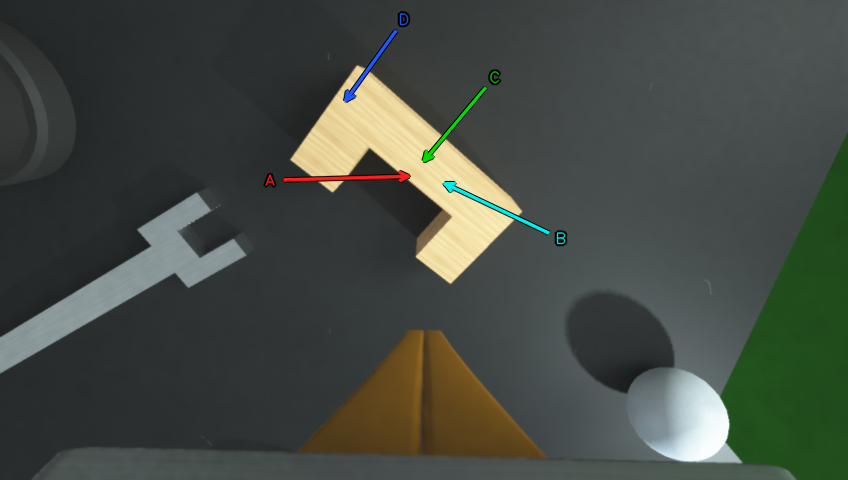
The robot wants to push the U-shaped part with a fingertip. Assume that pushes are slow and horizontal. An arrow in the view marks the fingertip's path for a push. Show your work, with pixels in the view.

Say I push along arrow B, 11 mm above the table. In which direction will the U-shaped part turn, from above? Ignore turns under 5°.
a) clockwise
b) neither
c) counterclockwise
Center of mass: (416, 173)
Path: (548, 232) to (445, 183)
Looking along the push, its line passes 1 mm right of the center of mass.
That leaves almost no lever to turn it.
Answer: b
